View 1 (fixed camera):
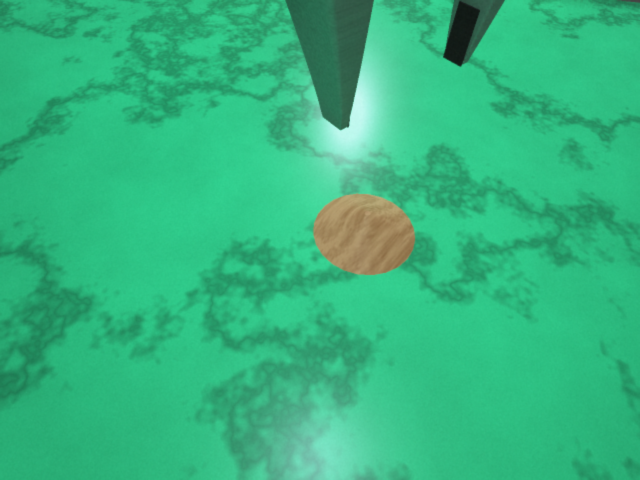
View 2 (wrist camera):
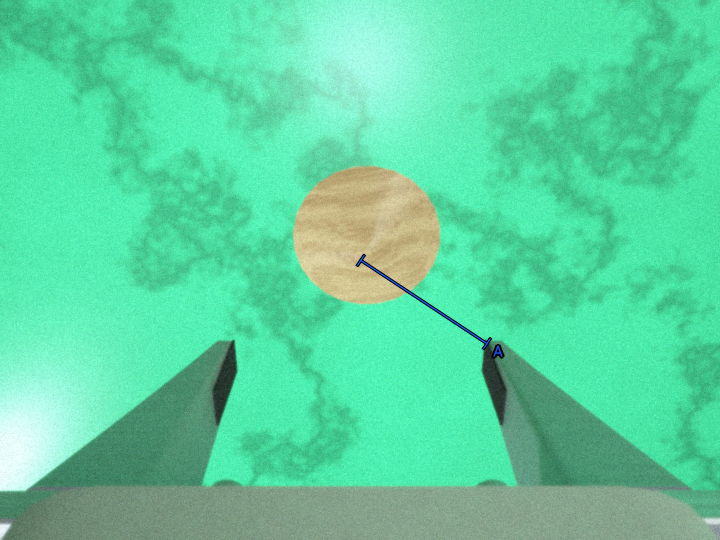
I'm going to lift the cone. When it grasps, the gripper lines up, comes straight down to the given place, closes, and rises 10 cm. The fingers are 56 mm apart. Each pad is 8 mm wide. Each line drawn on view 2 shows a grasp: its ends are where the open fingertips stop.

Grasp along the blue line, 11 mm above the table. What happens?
A finger hits the cone on the way in.
